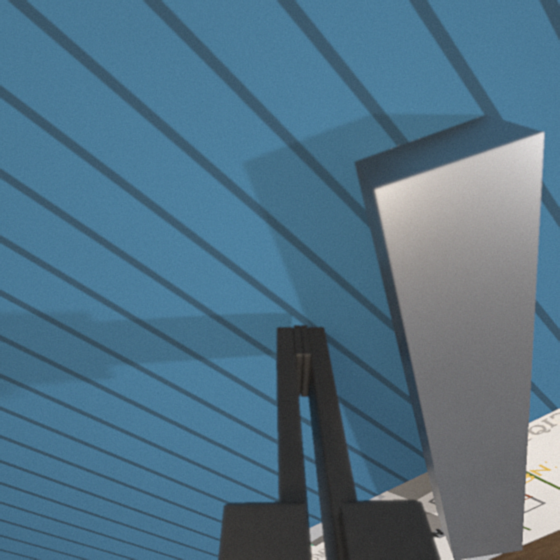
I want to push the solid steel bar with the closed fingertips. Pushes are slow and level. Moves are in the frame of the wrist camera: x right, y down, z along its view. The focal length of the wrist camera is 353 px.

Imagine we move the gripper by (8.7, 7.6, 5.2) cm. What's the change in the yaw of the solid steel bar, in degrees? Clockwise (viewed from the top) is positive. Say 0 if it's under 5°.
-10
